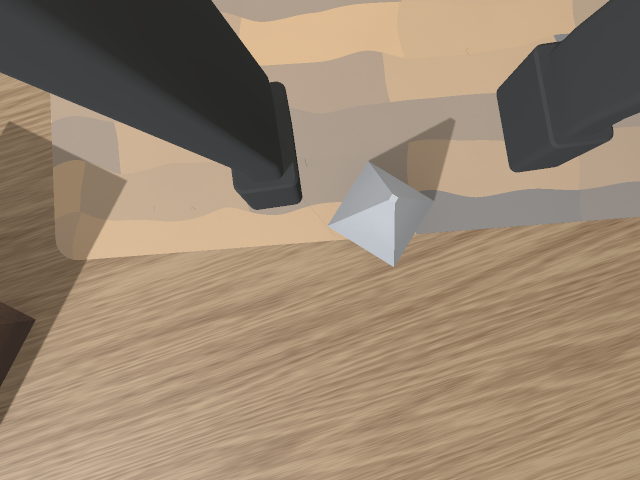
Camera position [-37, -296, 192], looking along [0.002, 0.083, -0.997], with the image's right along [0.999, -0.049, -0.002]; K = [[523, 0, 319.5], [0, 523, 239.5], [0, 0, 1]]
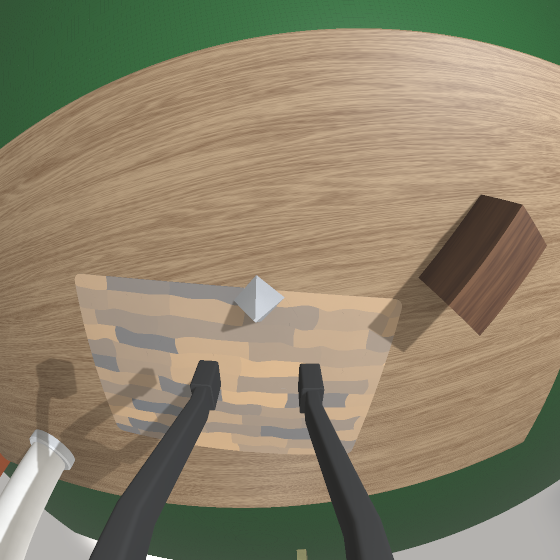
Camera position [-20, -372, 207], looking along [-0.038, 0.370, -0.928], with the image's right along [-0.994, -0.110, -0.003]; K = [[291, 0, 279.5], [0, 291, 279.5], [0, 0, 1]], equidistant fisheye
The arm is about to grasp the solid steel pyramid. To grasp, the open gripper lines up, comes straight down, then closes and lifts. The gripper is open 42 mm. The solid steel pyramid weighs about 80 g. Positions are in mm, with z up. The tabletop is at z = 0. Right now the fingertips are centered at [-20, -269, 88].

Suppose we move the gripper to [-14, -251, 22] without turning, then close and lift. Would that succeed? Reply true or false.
false

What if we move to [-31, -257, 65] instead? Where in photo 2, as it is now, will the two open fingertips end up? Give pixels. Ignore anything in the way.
[244, 366] and [312, 367]

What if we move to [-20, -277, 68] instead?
[226, 341] and [298, 343]
